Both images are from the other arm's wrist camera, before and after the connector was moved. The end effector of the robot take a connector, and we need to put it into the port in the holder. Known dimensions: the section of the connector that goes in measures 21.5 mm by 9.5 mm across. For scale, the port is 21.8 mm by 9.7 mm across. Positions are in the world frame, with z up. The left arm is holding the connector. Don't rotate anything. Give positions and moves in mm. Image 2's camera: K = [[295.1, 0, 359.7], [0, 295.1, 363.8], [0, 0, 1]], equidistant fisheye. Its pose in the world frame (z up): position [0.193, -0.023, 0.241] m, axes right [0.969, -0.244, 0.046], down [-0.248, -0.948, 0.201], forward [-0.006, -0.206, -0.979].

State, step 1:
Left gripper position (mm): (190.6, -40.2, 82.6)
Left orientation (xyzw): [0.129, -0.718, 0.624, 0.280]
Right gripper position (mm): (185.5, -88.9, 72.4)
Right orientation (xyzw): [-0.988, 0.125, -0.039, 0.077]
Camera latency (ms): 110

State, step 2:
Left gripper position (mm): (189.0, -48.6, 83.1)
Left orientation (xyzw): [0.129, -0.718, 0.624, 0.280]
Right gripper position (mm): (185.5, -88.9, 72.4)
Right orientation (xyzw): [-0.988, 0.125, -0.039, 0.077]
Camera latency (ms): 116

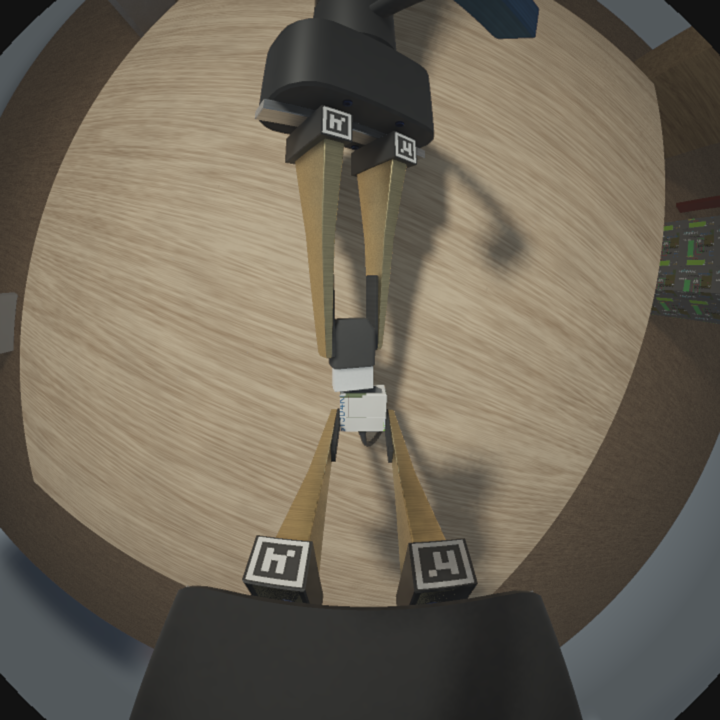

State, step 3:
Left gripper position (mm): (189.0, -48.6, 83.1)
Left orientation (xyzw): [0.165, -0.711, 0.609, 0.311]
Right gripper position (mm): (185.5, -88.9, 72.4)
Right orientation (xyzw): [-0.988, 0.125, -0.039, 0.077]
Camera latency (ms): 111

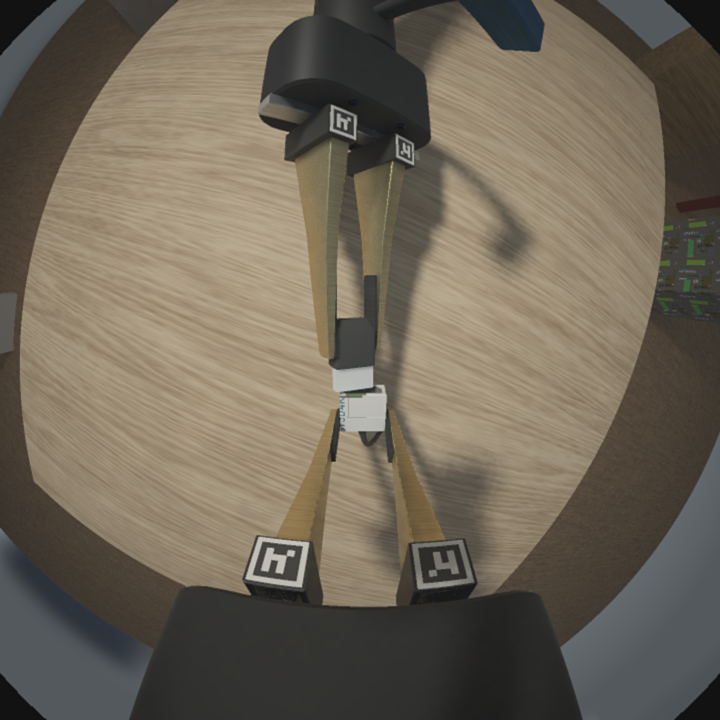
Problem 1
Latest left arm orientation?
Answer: [0.165, -0.711, 0.609, 0.311]
